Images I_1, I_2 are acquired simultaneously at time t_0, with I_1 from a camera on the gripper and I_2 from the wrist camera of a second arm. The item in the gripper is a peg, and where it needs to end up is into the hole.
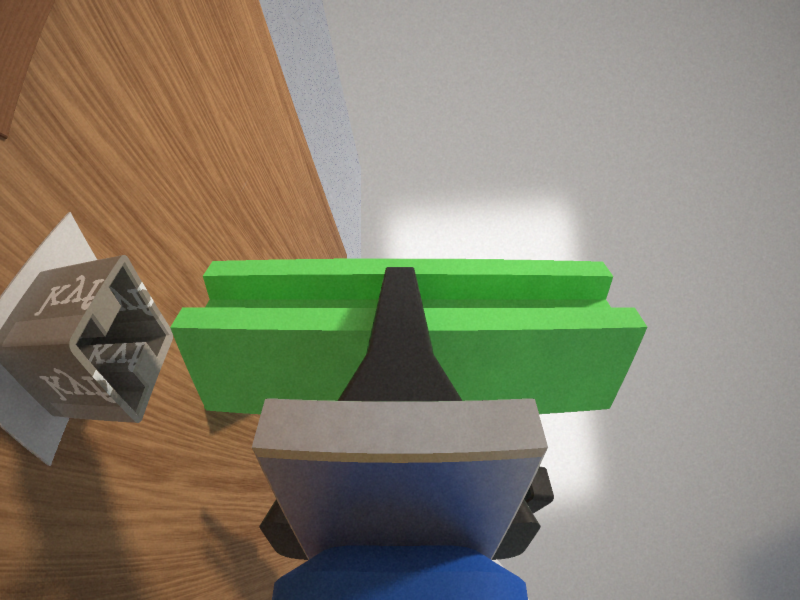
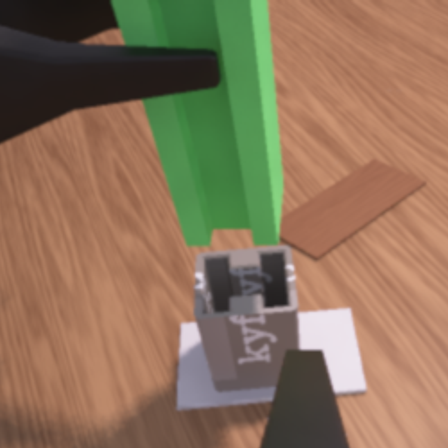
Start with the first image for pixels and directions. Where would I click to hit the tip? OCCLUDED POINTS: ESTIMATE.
(207,334)
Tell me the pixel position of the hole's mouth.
(128,339)
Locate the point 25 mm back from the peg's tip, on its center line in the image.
(277,336)
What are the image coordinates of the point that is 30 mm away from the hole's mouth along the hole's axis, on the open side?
(194,335)
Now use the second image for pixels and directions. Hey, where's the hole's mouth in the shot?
(244,280)
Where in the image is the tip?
(236,214)
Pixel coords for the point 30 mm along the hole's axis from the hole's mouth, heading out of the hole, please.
(235,221)
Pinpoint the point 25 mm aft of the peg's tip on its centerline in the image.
(225,156)
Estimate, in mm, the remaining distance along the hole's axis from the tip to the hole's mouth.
34 mm
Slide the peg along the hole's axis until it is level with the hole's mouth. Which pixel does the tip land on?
(247,281)
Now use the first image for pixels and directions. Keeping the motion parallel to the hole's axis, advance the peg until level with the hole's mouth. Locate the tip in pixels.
(131,339)
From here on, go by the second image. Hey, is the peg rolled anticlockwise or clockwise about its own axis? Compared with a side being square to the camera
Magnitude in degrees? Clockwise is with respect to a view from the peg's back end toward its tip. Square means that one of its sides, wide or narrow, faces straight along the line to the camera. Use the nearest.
13.1° clockwise
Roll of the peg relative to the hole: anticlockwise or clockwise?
Clockwise
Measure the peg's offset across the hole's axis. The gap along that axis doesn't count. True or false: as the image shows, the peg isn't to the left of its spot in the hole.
True
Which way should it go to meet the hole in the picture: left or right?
Left
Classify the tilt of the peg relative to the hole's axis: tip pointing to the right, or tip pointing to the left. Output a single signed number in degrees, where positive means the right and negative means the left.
1.5
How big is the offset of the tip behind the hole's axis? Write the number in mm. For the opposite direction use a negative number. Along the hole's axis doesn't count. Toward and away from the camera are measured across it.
-1
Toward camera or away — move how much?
1 mm away from the camera.
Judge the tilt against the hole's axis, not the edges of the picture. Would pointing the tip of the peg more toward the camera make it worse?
No
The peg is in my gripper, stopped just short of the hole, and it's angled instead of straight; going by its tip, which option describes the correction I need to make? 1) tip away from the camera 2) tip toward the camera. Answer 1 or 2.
2
